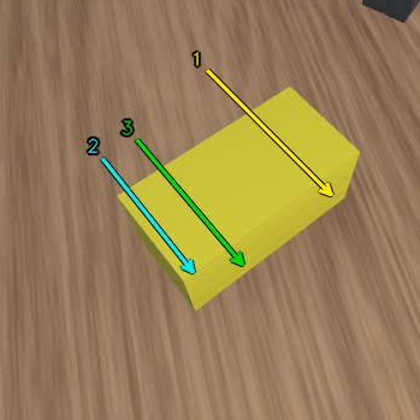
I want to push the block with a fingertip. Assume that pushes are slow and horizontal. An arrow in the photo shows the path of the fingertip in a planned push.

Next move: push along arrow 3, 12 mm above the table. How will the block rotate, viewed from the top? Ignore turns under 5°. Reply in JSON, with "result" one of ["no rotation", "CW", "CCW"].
{"result": "CCW"}
